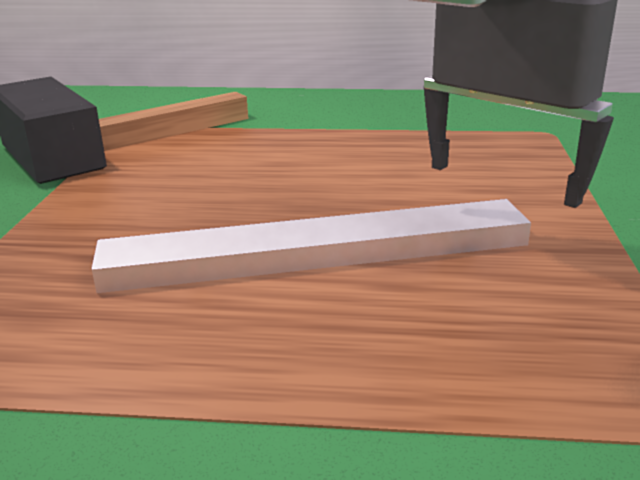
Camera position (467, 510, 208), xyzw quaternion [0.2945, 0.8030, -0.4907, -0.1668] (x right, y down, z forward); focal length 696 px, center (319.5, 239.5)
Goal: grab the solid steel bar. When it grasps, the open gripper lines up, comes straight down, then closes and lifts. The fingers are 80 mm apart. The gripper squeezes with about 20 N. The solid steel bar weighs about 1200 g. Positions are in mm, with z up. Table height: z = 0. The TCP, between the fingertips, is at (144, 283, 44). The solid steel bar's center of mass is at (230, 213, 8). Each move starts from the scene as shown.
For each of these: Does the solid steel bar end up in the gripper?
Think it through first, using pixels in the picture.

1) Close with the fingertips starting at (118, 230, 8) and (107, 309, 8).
Open fingertips: (457, 200) and (568, 234)
Their height above the table: 8 mm
Way in: clear.
The fingers overlap it by 8 mm from their tips.
They meet a corner or a slope.
That's too steep for friction to hold.
Answer: No

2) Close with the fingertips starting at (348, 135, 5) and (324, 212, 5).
Open fingertips: (83, 263) and (181, 300)
Their height above the table: 5 mm
Way in: clear.
The fingers overlap it by 11 mm from their tips.
They meet a corner or a slope.
That's too steep for friction to hold.
Answer: No
